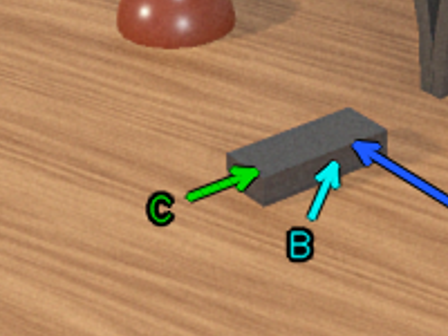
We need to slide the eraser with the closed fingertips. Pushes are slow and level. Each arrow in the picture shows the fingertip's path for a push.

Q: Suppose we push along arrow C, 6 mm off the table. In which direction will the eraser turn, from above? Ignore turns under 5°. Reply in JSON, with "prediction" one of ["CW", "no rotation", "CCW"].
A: {"prediction": "no rotation"}

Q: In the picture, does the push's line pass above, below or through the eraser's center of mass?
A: Through it

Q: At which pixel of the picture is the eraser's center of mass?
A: (307, 155)
